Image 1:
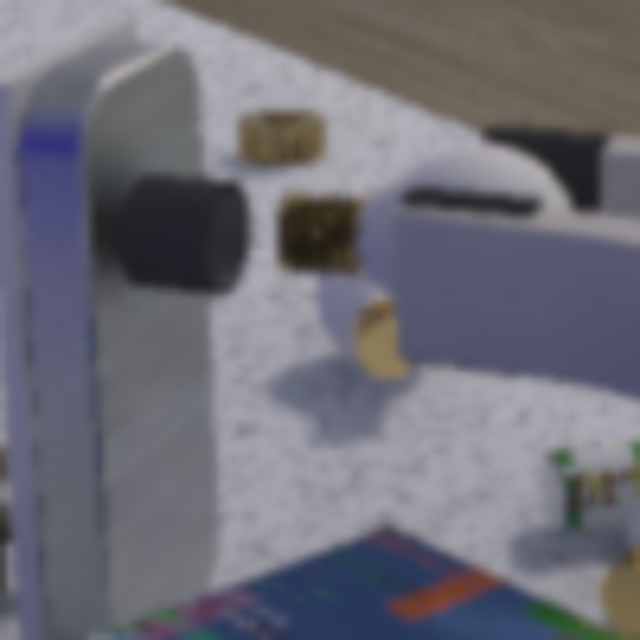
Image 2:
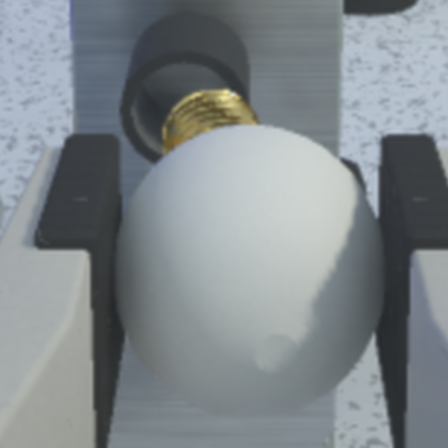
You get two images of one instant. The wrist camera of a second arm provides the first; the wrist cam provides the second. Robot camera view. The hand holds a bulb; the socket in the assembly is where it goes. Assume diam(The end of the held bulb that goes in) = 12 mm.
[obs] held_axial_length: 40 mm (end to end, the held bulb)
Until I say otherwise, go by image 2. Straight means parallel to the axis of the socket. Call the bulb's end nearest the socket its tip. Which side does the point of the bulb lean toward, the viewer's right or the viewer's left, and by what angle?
The viewer's left, 10°
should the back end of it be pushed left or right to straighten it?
left
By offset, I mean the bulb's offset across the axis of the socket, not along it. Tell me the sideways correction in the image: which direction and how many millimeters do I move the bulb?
Left, 3.3 mm
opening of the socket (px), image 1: (228,238)
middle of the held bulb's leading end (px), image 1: (283,232)
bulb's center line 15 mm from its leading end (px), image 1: (390,237)
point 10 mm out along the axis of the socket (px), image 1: (295,245)
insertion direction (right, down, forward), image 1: [-0.93, -0.08, 0.37]
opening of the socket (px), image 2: (184,112)
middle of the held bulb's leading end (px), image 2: (210,133)
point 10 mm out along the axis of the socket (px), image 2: (180,150)
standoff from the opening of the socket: 6.8 mm
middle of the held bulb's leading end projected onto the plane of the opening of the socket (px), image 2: (212,107)
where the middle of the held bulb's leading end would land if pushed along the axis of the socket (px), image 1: (238,227)
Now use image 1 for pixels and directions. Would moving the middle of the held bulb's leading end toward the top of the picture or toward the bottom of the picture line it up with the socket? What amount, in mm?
down, 1.7 mm
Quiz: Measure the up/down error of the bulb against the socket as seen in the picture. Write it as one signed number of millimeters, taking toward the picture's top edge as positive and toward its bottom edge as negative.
+1.7 mm
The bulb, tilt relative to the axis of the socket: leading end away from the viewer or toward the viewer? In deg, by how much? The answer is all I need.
toward, 9°
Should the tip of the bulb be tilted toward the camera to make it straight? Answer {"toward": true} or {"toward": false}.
{"toward": false}
